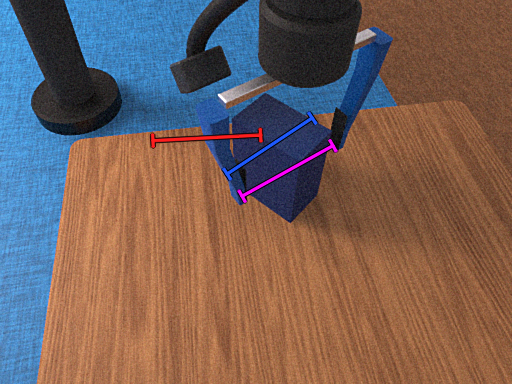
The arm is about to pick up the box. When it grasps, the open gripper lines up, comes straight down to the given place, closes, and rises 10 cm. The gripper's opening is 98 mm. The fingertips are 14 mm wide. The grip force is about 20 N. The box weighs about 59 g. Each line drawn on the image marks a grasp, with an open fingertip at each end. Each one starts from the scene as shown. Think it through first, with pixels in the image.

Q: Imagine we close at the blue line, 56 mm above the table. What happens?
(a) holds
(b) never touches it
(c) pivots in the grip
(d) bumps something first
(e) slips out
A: Open fingertips: [227, 174] and [312, 117]
Way in: clear.
The fingers overlap it by 29 mm from their tips.
Width at the pads: 42 mm
Once gripped, the pads press on it about 5° from head-on.
Weight: about 59 g
Center of mass: [278, 160], 9 mm horizontally from the middle of where it's gripped
The pads can hold that.
Answer: a

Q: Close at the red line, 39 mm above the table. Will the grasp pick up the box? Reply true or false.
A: Open fingertips: [152, 140] and [260, 135]
Way in: a finger hits the box at [262, 94].
Answer: false
